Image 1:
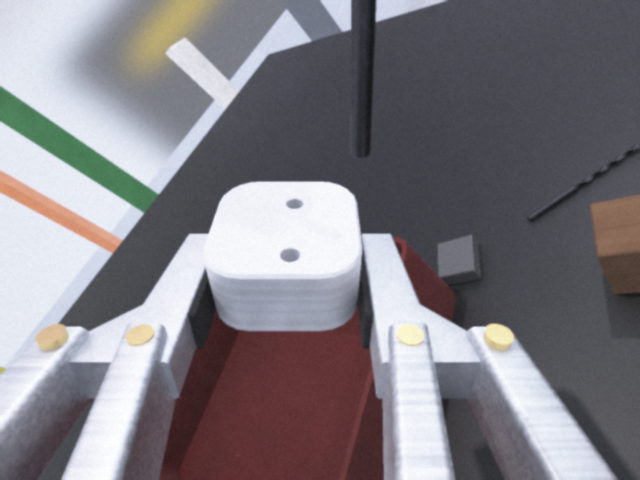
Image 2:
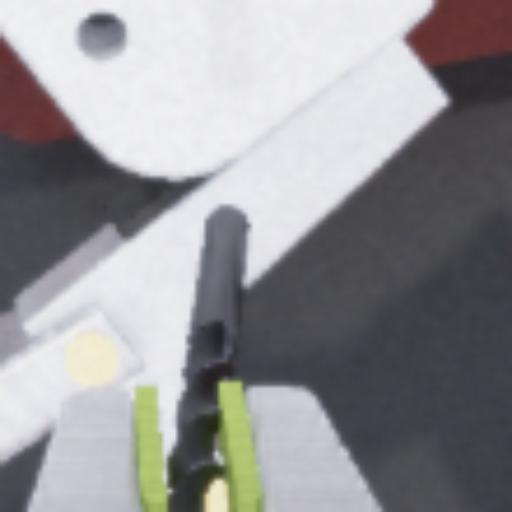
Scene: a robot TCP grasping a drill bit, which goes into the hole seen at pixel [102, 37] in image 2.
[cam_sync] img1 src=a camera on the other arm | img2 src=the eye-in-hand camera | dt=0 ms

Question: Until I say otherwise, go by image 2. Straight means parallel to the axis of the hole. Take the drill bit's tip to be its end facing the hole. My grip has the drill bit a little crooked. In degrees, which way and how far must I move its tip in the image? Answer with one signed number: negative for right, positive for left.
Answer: 5°

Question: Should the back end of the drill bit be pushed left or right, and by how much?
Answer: Right, 5°

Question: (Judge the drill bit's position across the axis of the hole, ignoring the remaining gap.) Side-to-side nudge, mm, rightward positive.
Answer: -8.8 mm

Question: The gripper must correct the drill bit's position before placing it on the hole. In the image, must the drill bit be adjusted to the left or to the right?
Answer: To the left

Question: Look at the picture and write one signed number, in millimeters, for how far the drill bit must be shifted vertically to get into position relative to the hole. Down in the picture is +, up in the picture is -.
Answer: -9.2 mm
